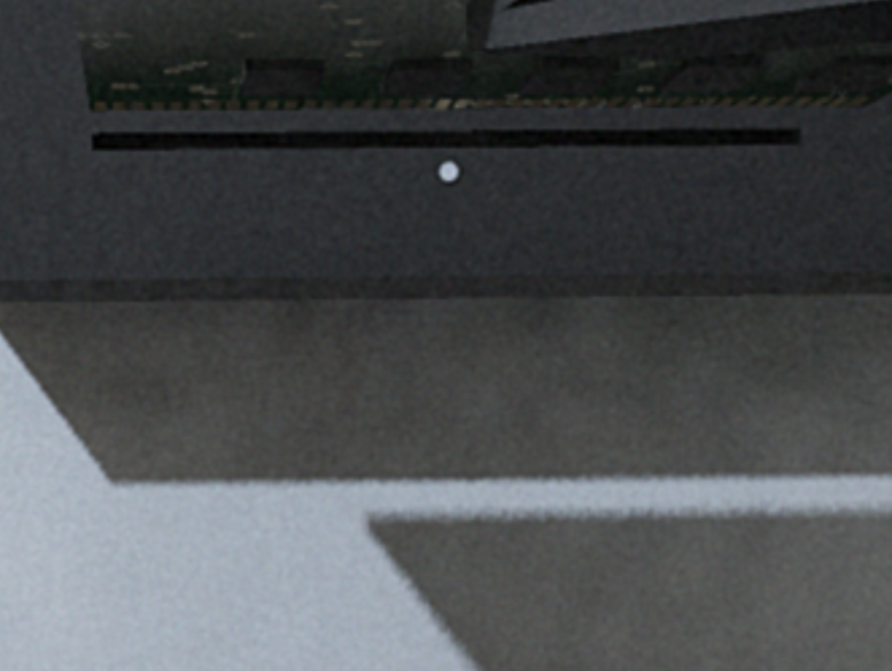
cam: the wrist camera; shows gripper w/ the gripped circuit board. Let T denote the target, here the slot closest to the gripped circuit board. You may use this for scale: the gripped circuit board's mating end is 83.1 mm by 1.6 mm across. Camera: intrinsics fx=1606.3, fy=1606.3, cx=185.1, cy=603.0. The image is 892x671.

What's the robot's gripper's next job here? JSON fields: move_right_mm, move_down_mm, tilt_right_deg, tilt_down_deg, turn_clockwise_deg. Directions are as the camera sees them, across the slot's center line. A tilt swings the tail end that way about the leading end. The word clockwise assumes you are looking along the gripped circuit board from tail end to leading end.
{"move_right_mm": -0.2, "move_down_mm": 0.0, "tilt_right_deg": 0, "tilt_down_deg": 0, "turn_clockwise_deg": 0}
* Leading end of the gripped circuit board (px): (480, 101)
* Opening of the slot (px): (448, 139)
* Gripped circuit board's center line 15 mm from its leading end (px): (511, 62)
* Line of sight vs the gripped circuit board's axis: 18°
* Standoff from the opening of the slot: 18 mm
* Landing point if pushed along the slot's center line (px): (450, 139)
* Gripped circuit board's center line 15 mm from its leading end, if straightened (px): (511, 62)
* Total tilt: 0°
